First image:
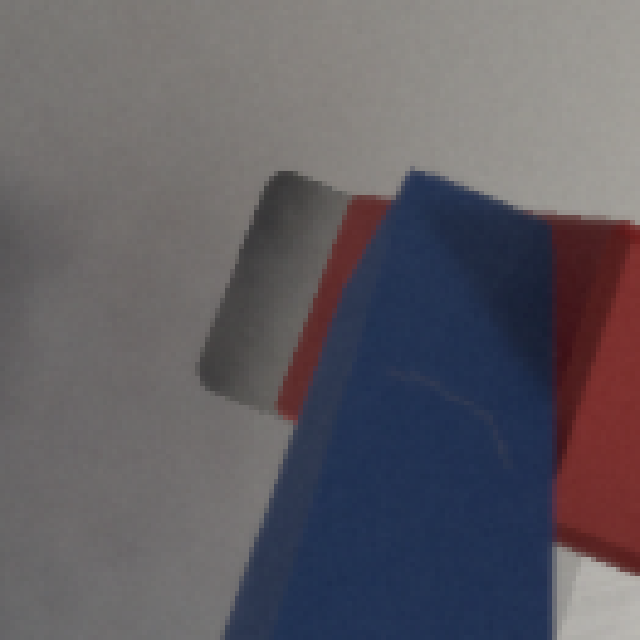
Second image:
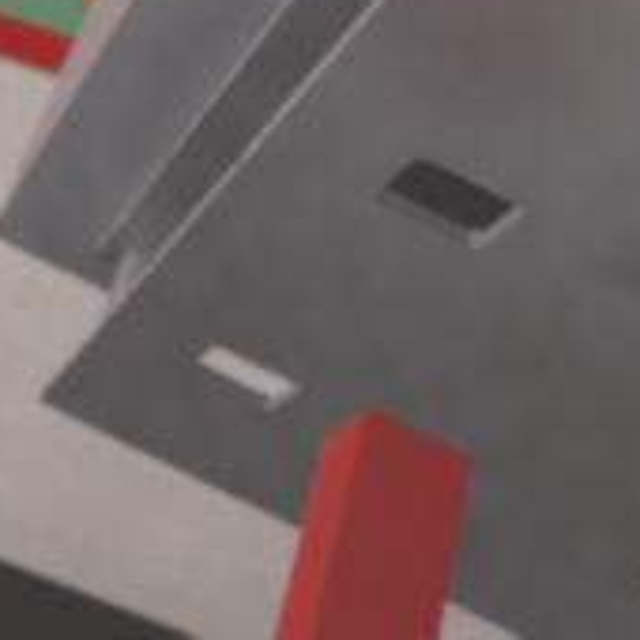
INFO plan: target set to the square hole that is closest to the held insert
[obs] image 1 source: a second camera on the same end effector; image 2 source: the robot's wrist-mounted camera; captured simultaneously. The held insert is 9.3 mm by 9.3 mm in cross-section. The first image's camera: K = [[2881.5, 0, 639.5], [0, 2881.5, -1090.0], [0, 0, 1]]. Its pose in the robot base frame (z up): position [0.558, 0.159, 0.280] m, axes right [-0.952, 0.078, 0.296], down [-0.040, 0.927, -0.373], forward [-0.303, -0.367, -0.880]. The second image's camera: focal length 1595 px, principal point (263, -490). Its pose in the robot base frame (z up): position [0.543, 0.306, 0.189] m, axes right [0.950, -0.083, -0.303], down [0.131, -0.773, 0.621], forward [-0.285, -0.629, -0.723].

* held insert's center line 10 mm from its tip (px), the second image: (367, 583)
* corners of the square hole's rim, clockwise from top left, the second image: (371, 198), (417, 155), (528, 210), (477, 250)
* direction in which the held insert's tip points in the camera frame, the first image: [-0.29, 0.37, 0.88]
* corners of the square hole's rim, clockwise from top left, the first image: (273, 163), (461, 239), (385, 460), (190, 383)
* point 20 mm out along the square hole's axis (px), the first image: (418, 334)
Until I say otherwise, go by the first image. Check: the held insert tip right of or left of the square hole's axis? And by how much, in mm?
0.5 mm left
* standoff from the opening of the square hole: 20.0 mm
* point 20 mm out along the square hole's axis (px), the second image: (392, 441)
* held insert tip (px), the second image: (399, 442)
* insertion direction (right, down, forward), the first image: [-0.30, 0.37, 0.88]
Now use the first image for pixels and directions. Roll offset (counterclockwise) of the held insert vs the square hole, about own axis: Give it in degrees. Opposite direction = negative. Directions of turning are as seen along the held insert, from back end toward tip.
0
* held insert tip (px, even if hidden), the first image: (406, 337)
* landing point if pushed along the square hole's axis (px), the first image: (317, 313)
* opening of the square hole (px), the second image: (448, 204)
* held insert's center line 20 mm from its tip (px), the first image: (522, 371)
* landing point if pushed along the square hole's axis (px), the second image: (454, 205)
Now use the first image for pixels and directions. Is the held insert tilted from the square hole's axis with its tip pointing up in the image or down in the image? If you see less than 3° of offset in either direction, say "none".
none
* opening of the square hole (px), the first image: (328, 309)
